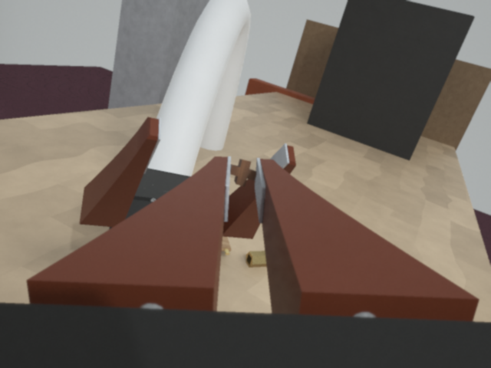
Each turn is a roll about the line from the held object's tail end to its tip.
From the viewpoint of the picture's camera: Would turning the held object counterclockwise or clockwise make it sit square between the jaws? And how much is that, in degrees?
counterclockwise, 11°
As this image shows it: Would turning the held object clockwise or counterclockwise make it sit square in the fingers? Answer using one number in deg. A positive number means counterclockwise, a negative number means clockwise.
11
